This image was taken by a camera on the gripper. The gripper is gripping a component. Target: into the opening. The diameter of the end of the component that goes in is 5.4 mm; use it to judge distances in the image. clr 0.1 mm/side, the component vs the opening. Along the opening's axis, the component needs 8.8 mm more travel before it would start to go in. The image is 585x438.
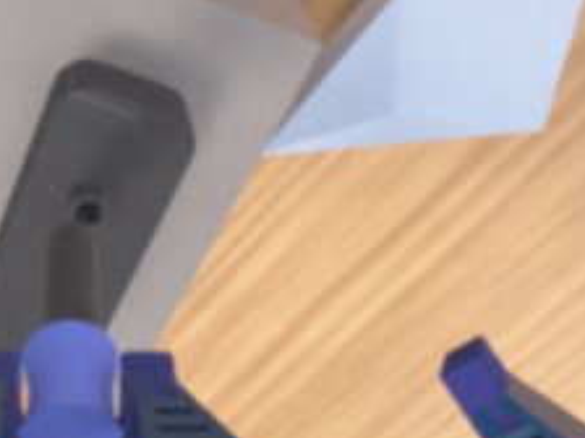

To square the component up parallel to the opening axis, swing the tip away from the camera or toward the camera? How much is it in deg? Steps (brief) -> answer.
If it were straight, the component would be seen about 32° from end-on
It's seen about 28° from end-on
Its back end leans 32 - 28 = 4° toward the camera, so its tip points away from the camera
Answer: 4° toward

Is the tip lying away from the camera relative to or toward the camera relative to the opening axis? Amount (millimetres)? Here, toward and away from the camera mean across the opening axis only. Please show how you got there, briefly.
Tip at (70, 233), opening at (88, 213)
Gap along the axis ≈ 8.8 mm
Pushed straight in, it lands at (69, 209)
Its miss has a component of 5.6 px toward the camera
Scale that way ≈ 4.35 px/mm
Offset = 5.6 / 4.35 = 1.3 mm
Answer: 1.3 mm toward
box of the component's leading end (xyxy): [56, 220, 84, 245]
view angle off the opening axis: 31°
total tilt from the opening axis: 5°
